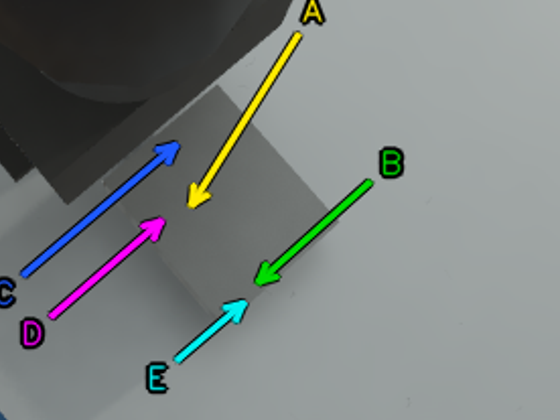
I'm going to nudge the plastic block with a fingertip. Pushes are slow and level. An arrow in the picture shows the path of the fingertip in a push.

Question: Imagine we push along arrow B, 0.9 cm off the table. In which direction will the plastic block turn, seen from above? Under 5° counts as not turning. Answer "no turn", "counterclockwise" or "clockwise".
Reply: clockwise
